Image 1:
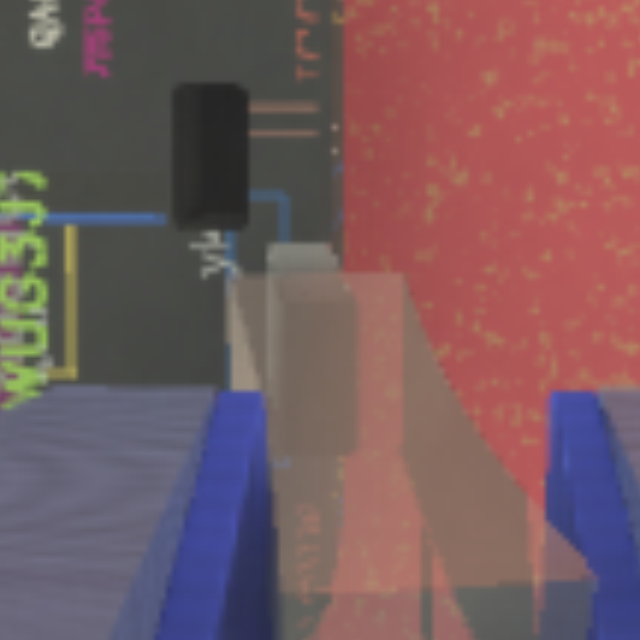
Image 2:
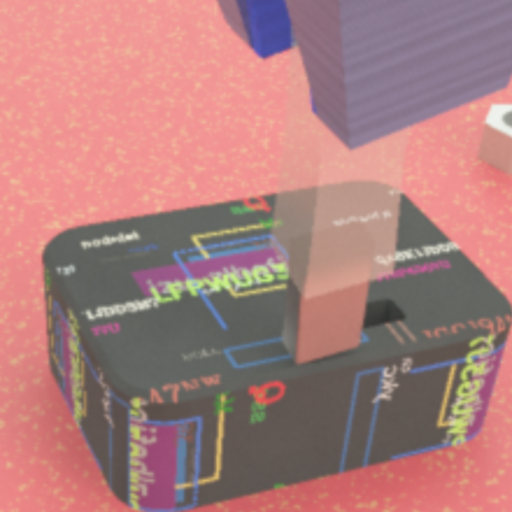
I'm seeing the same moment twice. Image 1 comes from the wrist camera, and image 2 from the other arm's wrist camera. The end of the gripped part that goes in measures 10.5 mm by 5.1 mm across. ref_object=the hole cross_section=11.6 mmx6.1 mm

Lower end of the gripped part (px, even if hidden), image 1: (297, 308)
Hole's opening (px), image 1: (209, 157)
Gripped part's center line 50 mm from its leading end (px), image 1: (382, 569)
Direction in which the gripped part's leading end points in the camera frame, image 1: [-0.15, -0.12, 0.98]
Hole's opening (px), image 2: (366, 315)
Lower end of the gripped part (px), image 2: (320, 344)
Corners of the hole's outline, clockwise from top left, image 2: (324, 310), (390, 297), (409, 319), (342, 332)
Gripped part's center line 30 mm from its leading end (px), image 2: (340, 172)
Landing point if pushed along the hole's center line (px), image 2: (319, 354)
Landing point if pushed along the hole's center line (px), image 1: (299, 304)
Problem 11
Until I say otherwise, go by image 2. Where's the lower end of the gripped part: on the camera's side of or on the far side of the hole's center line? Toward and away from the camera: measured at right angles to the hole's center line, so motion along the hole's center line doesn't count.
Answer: Camera's side
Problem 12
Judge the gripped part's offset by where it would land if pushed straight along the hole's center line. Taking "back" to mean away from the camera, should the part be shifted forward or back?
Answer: back
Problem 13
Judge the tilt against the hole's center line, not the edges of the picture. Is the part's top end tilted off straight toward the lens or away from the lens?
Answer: Toward the lens, 10 degrees.
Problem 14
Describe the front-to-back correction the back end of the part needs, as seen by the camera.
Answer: Leaning away from the camera
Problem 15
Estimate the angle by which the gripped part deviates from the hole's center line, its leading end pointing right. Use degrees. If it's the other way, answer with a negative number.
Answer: 1
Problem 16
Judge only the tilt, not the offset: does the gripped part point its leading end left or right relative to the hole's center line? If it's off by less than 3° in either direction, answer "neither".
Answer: neither
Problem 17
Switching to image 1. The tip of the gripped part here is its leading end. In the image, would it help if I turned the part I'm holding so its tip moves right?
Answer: Yes
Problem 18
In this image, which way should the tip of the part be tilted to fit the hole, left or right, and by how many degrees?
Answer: Right, 8 degrees
